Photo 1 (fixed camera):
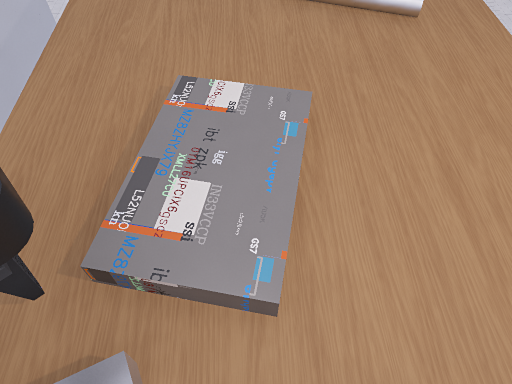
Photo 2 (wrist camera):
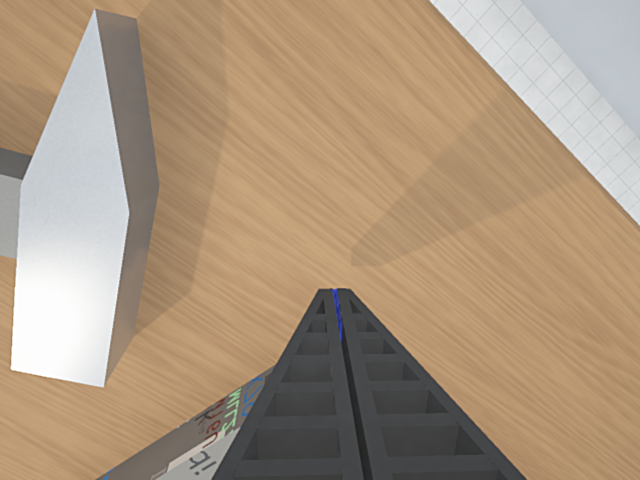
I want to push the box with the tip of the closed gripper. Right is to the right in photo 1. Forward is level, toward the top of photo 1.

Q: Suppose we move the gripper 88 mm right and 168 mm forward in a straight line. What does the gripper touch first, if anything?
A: The box
